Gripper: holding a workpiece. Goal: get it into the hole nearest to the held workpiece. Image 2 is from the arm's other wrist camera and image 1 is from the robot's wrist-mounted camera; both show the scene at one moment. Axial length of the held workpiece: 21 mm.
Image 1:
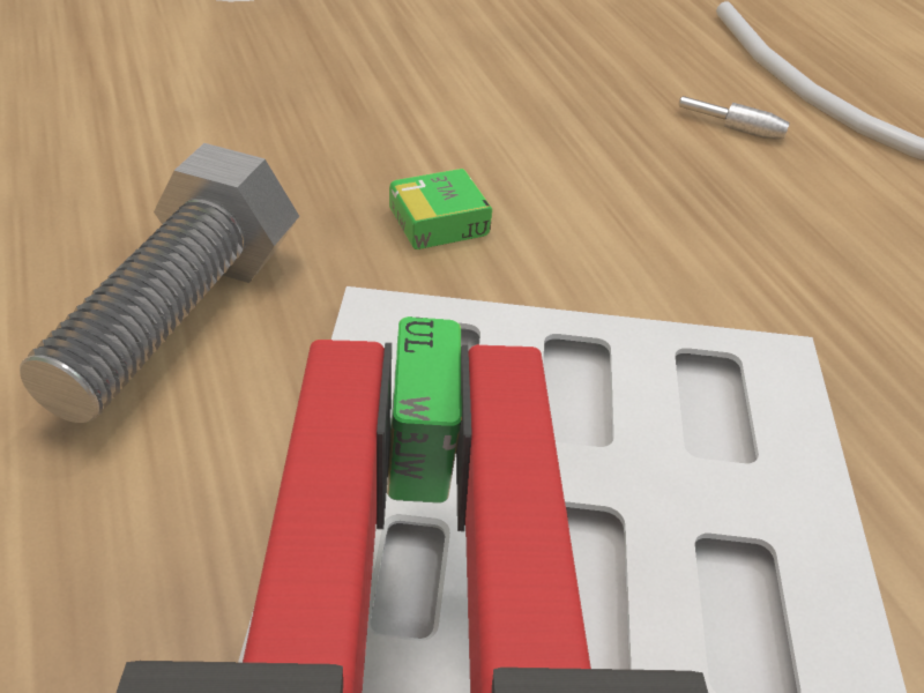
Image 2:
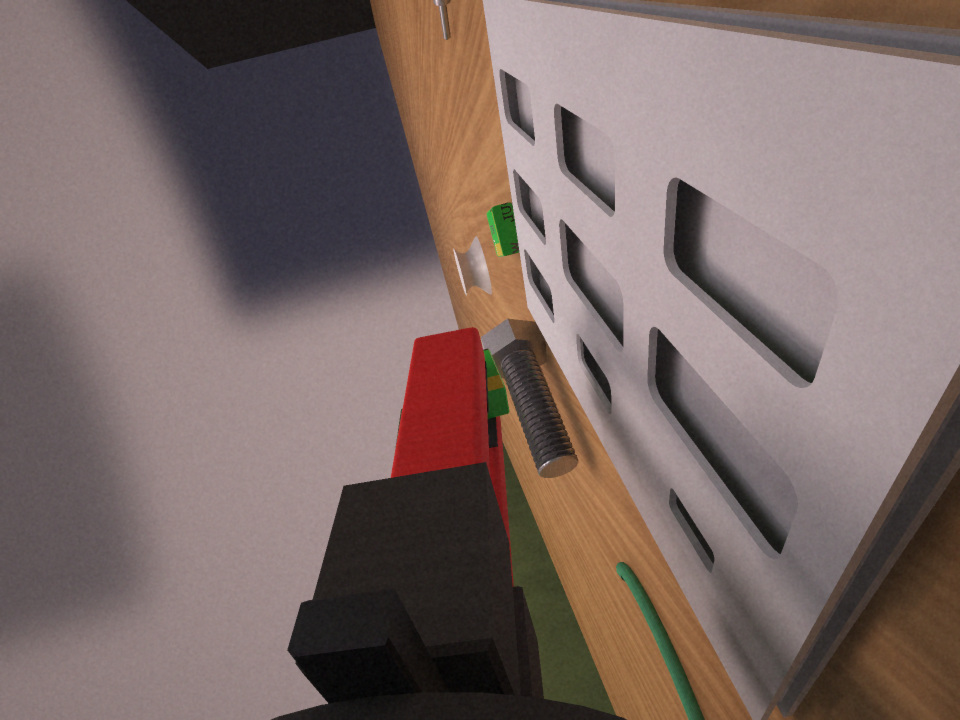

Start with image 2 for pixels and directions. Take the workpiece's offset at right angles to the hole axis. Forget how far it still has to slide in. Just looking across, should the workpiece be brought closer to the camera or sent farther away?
closer
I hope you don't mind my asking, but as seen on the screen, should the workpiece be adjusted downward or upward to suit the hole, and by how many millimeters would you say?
Downward, 5.9 mm
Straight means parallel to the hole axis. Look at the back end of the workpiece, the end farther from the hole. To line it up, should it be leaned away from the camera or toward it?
Away
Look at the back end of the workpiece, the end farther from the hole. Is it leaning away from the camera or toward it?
Toward it
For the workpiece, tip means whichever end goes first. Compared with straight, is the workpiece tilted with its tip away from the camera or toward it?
It's tilted with its tip away from the camera.
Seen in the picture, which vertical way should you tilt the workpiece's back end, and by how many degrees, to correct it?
Down, 1.8°
